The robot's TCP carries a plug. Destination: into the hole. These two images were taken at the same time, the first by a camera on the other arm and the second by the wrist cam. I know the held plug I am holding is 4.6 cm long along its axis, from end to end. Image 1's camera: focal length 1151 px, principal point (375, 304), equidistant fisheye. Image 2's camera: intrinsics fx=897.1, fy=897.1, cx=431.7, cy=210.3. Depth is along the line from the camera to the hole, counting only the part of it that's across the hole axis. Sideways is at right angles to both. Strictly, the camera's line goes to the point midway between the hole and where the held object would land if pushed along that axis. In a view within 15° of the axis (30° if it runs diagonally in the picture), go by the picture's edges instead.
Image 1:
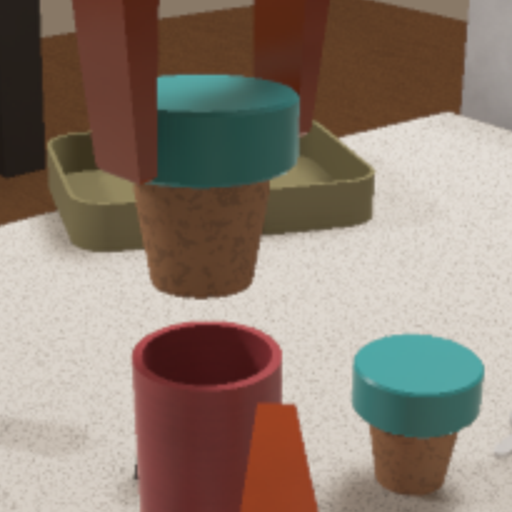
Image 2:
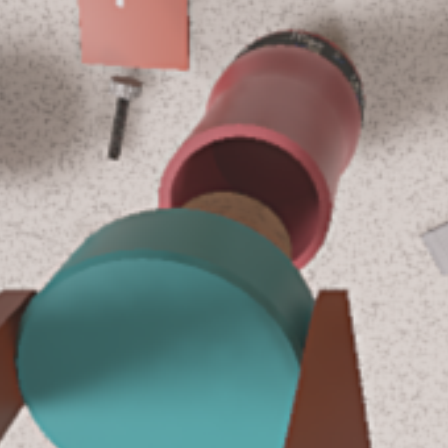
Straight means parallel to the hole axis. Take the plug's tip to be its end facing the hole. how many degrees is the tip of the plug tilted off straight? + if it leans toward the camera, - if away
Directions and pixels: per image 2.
+3°
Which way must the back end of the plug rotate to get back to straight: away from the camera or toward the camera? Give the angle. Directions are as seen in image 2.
Toward the camera, 3°
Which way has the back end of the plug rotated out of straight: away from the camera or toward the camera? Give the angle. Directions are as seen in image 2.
Away from the camera, 3°
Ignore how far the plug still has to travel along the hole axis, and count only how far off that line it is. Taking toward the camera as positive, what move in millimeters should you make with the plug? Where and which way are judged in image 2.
1 mm
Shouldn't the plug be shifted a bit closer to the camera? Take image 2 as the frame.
Yes
